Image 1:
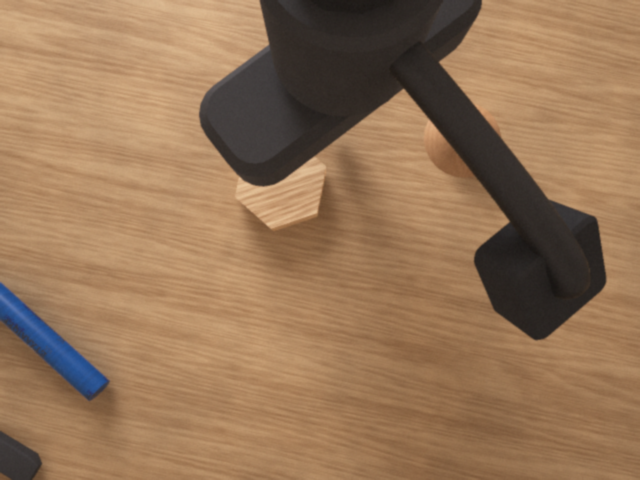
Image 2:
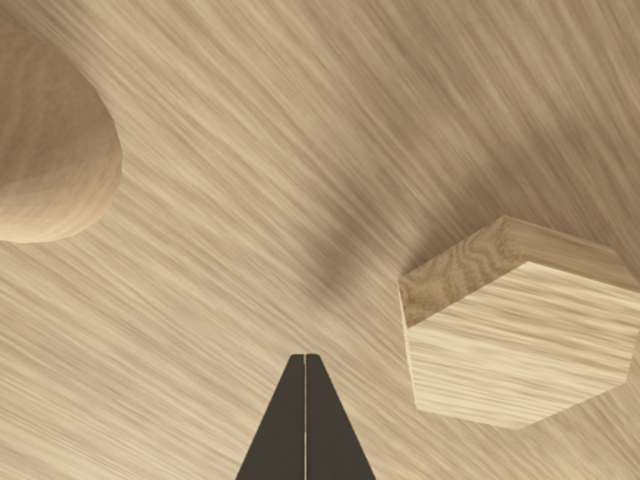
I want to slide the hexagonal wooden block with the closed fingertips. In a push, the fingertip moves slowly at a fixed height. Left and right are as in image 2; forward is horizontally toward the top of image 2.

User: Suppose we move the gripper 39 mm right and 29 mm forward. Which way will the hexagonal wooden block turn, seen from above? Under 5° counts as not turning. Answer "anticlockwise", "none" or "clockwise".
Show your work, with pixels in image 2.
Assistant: The push goes from (305, 358) to (469, 273).
In image 2, it goes mostly right.
The center of mass is at (511, 331).
The push's line passes above the center of mass.
Pushing right, above the center of mass, turns it clockwise.
Answer: clockwise
